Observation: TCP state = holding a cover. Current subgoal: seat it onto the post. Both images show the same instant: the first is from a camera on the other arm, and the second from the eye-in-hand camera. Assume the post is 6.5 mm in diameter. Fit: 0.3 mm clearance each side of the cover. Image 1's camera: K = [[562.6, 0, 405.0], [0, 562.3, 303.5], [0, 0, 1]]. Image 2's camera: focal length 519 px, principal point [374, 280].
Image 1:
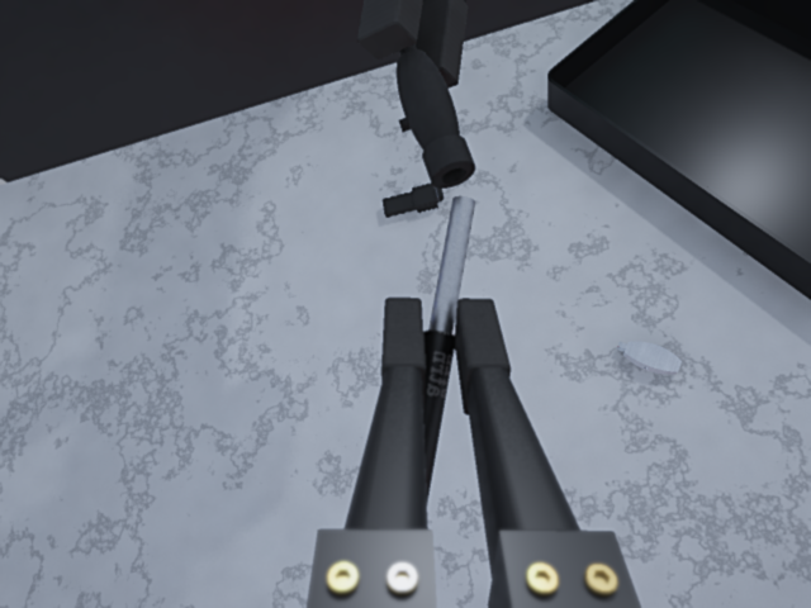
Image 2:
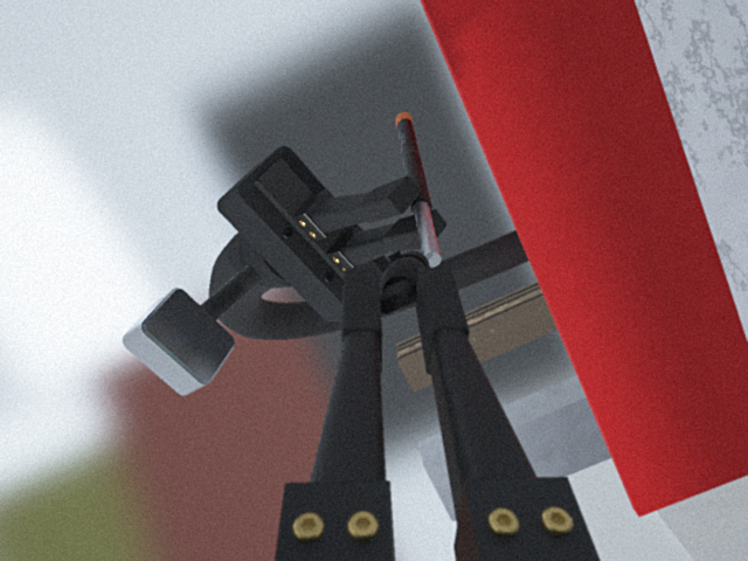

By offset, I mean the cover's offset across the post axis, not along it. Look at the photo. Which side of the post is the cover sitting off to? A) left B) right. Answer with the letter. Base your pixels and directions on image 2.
A
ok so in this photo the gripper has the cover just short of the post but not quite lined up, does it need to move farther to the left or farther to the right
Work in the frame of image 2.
farther to the right
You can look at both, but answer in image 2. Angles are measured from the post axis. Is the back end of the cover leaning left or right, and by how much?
Left, 6°
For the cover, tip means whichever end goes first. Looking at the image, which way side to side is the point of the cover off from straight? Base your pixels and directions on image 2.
Right
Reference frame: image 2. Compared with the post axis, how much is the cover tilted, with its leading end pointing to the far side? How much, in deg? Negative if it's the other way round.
28
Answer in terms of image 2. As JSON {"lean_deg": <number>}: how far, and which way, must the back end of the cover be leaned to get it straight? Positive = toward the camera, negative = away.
{"lean_deg": -28}
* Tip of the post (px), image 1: [464, 200]
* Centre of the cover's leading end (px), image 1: [453, 175]
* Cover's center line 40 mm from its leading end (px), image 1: [410, 58]
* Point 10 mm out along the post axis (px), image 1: [470, 167]
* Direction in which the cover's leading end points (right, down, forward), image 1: [0.29, 0.91, -0.30]
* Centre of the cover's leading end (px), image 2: [412, 268]
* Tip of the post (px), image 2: [432, 259]
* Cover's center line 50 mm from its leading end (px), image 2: [393, 300]
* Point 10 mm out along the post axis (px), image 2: [435, 276]
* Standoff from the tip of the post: 3.8 mm
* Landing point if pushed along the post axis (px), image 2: [411, 261]
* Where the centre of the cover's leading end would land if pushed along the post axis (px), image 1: [451, 189]
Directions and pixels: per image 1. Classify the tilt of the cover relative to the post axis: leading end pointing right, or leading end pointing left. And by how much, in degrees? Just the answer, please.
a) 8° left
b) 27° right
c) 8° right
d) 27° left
b
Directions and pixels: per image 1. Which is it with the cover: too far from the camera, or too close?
Too close to the camera, 6.3 mm.
